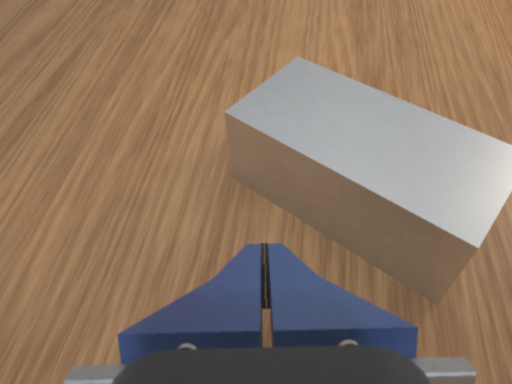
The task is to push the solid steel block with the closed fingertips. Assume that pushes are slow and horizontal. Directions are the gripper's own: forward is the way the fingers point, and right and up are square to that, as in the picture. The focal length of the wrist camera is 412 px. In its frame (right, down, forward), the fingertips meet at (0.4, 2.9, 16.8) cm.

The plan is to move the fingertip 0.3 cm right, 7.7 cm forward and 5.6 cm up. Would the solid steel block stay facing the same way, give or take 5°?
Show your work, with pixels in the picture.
The push goes from (264, 262) to (265, 111).
In the picture, it goes mostly up.
The center of mass is at (360, 167). Projected to the push's height, it's at (363, 151).
The push's line passes left of the center of mass.
Pushing up, left of the center of mass, turns it clockwise.
Answer: No.

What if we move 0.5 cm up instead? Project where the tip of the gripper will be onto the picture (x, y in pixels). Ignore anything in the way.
(264, 251)

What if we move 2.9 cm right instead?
(336, 260)

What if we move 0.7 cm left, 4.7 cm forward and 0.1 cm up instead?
(249, 223)

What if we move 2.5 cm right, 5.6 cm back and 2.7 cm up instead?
(362, 253)

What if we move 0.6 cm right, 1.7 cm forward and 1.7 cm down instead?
(278, 280)

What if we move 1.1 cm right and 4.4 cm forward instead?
(285, 226)

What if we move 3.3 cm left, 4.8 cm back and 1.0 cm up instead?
(151, 300)
